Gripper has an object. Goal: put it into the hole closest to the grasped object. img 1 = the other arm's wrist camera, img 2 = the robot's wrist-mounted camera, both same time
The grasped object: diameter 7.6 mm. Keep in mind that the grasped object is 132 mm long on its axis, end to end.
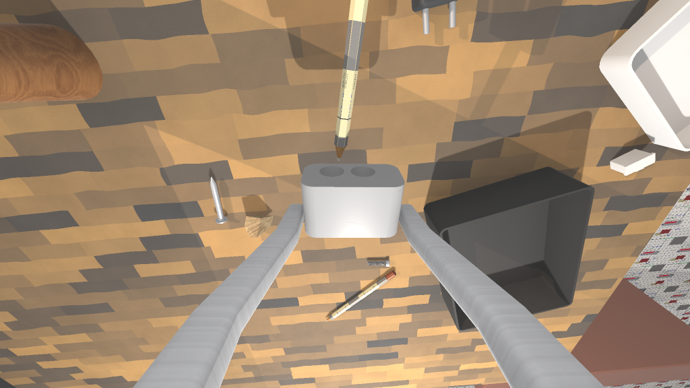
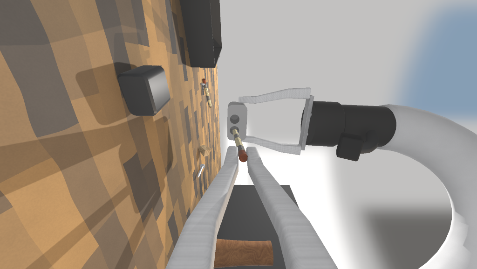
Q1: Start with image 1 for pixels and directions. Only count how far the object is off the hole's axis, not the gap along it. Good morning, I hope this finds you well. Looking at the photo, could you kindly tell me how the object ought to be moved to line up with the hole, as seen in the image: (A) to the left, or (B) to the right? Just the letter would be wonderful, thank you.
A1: A
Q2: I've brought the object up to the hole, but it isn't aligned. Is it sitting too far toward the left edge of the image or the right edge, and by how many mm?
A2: The right edge, 4 mm
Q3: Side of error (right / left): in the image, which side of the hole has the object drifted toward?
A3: Right
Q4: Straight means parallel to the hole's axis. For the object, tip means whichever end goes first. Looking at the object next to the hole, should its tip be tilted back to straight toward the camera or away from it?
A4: Its tip should be tilted back toward the camera.
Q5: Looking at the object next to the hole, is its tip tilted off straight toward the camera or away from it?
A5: Its tip is tilted off away from the camera.
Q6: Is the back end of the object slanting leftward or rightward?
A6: It slants rightward.
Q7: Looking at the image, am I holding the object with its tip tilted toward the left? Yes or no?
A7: Yes
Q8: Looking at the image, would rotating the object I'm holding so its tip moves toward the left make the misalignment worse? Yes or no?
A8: Yes
